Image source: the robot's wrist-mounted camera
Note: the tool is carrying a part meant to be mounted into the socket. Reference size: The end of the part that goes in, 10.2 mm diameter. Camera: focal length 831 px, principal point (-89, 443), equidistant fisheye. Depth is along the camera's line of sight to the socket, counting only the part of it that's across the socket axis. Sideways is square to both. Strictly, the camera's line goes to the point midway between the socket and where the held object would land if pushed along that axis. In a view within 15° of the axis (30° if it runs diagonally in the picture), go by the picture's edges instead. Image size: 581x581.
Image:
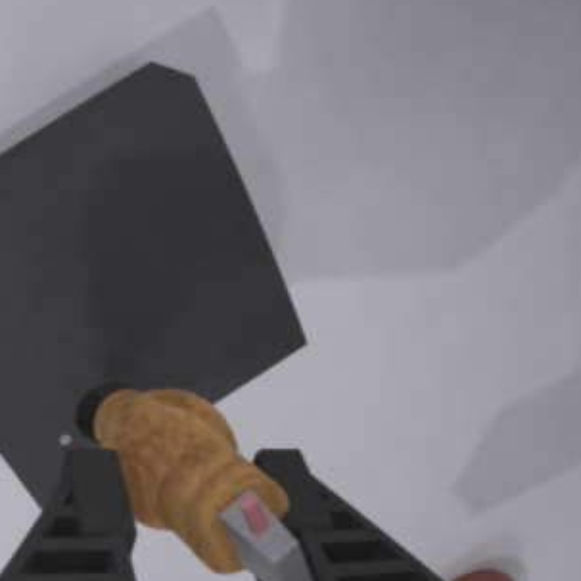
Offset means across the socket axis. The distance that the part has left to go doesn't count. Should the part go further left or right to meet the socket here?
left
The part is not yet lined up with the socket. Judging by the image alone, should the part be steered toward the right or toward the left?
Toward the left
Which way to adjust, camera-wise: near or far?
Far.
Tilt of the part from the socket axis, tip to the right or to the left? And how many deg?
11 deg left
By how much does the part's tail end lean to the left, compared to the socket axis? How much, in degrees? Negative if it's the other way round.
-11
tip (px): (120, 416)
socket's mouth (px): (108, 412)
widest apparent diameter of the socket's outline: 68 px
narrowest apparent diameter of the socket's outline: 55 px
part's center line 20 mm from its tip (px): (189, 478)
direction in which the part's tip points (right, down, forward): [-0.31, -0.46, 0.83]
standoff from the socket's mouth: 6.0 mm
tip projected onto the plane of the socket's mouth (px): (108, 398)
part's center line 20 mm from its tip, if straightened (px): (166, 489)
